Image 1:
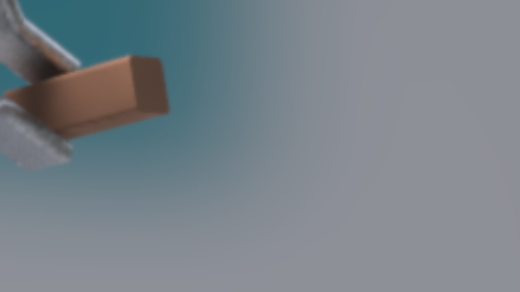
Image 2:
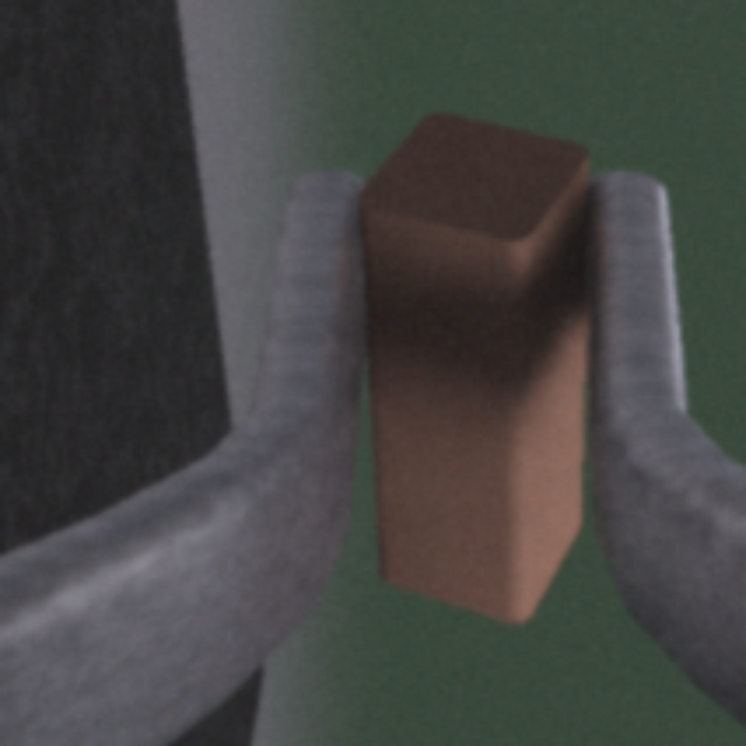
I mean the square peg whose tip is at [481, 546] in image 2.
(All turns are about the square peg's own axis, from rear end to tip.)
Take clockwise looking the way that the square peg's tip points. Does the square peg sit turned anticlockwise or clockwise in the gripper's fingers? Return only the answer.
Clockwise

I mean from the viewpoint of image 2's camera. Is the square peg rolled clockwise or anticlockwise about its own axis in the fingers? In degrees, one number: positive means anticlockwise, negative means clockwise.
-23.1
